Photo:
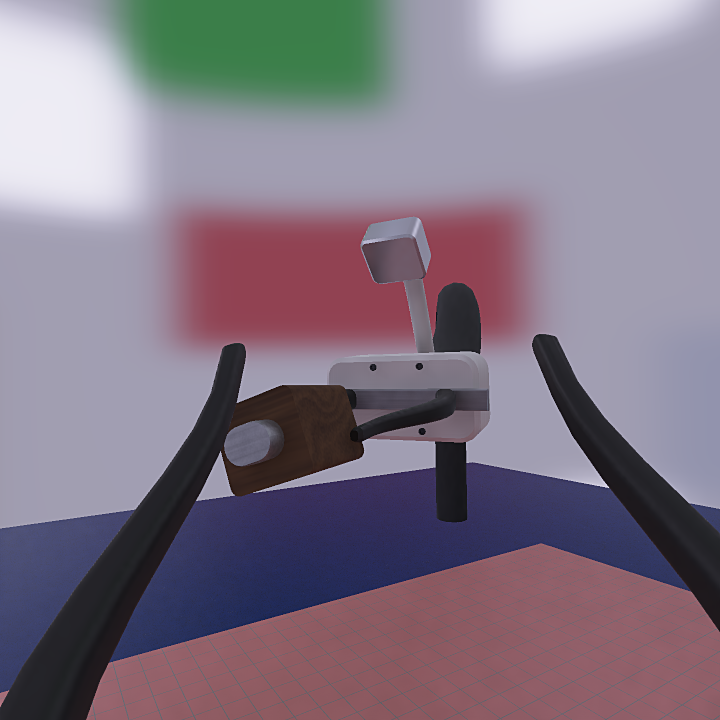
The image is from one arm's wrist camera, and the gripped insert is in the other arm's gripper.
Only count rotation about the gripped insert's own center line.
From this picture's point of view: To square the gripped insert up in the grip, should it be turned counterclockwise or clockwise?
Clockwise
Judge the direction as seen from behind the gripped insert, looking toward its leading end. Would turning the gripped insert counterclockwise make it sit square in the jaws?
Yes
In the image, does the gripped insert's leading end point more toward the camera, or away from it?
Toward
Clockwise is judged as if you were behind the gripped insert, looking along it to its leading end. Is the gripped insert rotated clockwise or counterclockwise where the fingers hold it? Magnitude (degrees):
Clockwise, 19°
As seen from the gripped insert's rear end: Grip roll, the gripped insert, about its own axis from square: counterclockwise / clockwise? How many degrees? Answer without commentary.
Clockwise, 19°
